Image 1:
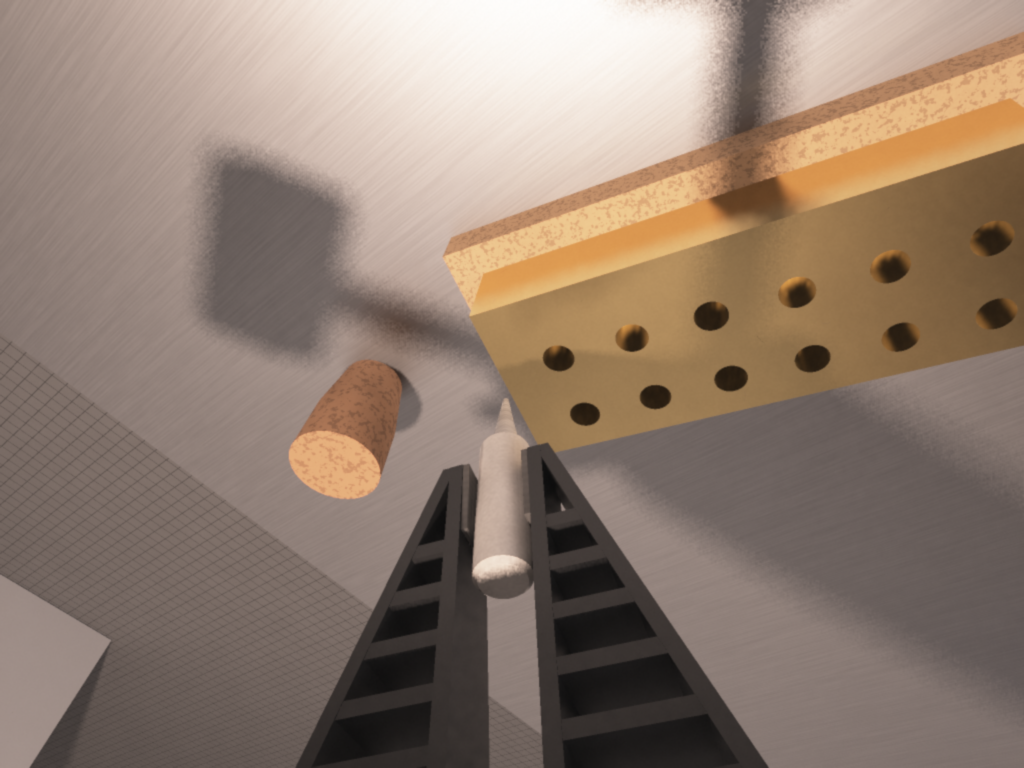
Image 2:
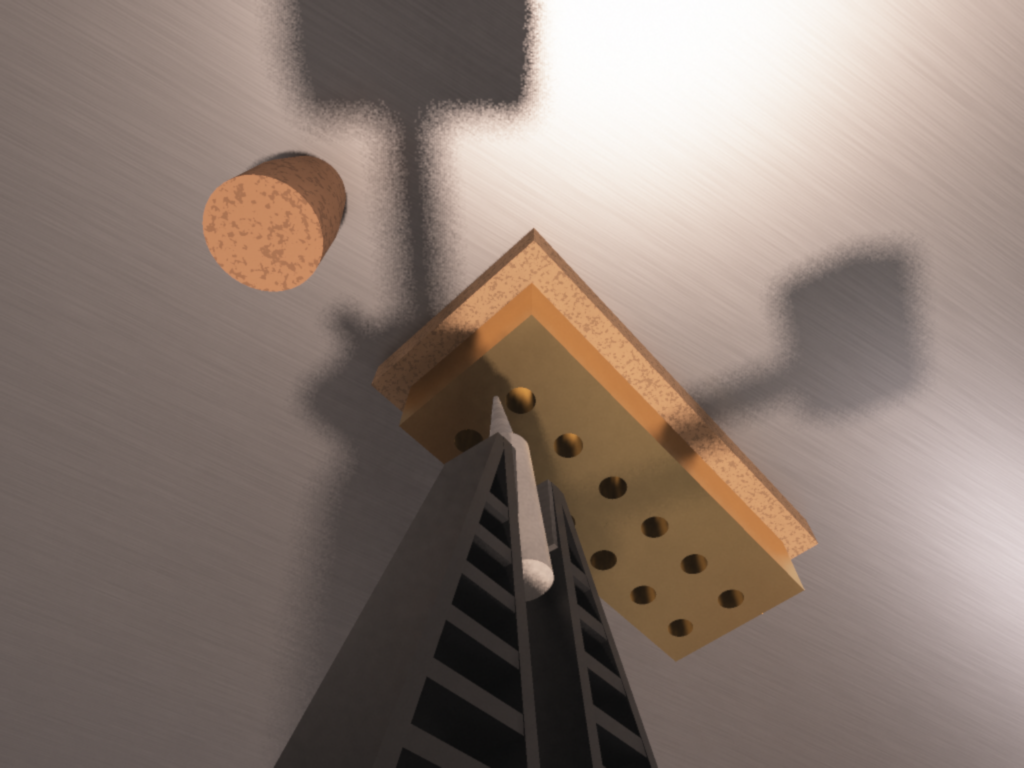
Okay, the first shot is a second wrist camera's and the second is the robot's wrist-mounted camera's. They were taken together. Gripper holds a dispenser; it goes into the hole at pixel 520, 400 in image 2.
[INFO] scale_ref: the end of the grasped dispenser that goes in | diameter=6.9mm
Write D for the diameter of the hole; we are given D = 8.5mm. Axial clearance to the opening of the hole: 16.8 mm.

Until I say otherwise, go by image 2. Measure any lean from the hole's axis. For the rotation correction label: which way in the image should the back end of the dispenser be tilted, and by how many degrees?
Left, 8°
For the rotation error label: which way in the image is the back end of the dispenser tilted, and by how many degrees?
Right, 8°
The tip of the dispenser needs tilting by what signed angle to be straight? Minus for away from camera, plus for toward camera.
-5°
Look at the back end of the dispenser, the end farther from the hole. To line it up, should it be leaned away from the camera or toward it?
Toward it
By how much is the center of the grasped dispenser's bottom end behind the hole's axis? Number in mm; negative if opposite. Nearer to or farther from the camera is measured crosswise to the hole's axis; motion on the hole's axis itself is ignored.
-10
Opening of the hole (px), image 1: [558, 358]
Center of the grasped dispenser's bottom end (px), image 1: [505, 400]
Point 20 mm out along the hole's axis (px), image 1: [551, 406]
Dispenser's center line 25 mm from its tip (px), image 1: [504, 463]
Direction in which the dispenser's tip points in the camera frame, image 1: [0.00, -0.54, 0.84]
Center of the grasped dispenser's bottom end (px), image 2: [496, 398]
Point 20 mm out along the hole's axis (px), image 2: [519, 440]
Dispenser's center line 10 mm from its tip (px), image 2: [499, 422]
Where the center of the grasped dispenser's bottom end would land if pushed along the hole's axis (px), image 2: [498, 367]
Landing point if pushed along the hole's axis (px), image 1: [514, 361]
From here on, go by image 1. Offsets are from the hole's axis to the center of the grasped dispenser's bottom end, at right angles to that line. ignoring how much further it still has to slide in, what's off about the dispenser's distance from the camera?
it's too far
